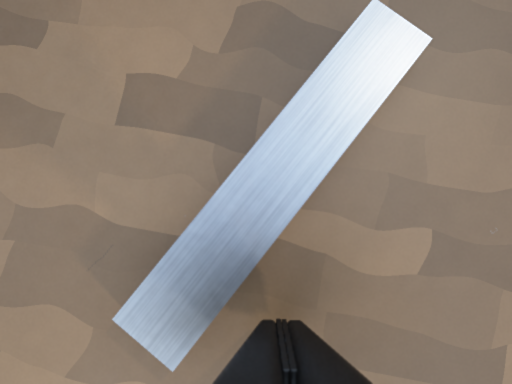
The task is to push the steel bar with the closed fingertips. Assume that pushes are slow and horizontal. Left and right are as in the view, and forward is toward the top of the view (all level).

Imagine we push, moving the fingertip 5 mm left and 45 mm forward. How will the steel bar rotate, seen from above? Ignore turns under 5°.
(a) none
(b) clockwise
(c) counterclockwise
b

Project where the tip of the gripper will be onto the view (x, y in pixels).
(264, 202)

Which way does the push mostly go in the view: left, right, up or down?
up
